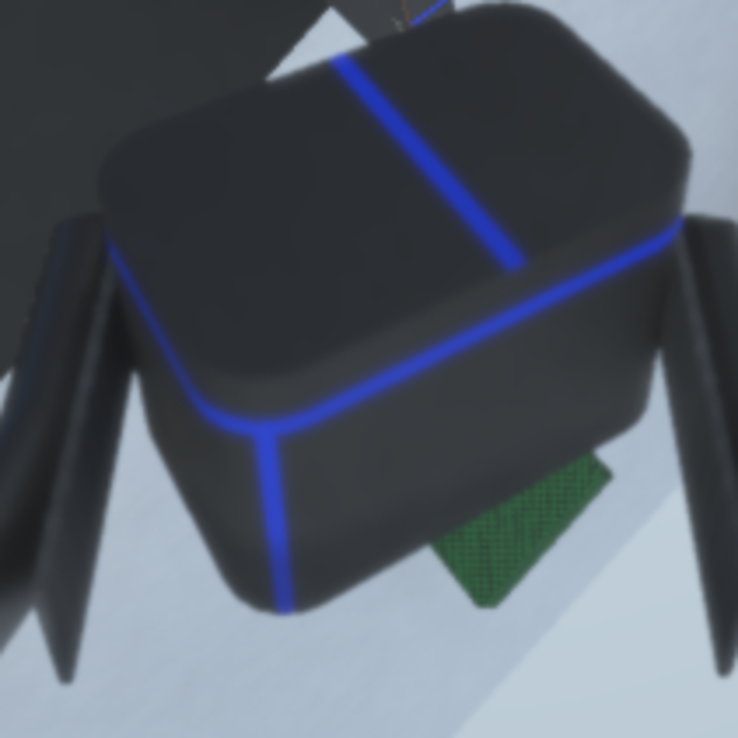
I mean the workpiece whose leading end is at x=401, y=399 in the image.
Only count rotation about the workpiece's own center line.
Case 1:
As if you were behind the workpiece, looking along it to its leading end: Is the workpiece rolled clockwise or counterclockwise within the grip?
Counterclockwise

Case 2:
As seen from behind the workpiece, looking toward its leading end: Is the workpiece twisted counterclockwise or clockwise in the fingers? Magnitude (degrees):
31° counterclockwise

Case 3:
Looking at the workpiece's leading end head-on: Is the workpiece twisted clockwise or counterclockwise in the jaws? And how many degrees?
31° clockwise
